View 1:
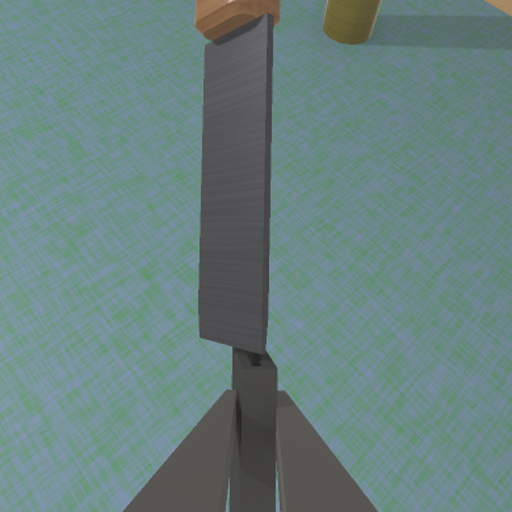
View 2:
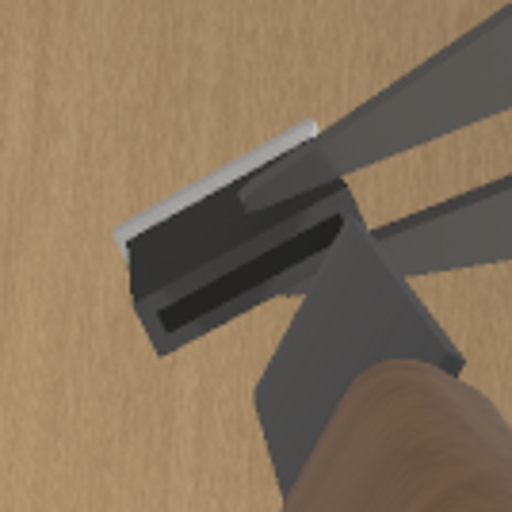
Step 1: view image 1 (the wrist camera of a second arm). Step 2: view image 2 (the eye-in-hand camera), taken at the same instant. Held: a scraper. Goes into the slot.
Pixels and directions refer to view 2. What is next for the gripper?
Turn the scraper 35 degrees clockwise, as seen from its back end. Shift the scraper 6.2 mm left and 3.2 mm up in the image. Then push it straight in.
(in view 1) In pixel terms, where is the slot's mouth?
[252, 353]
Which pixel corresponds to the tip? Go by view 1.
[229, 345]
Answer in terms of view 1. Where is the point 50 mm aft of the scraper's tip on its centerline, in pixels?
[234, 132]
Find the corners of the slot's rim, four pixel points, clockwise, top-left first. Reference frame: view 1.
[241, 342], [252, 342], [266, 366], [251, 366]
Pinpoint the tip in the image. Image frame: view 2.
[303, 305]
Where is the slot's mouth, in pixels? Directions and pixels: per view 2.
[252, 274]
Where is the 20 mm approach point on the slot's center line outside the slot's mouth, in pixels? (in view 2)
[264, 307]
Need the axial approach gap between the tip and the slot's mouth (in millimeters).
2.8 mm
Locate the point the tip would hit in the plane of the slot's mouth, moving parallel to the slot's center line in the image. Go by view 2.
[301, 301]
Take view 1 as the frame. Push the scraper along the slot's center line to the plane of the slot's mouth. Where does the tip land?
[229, 357]
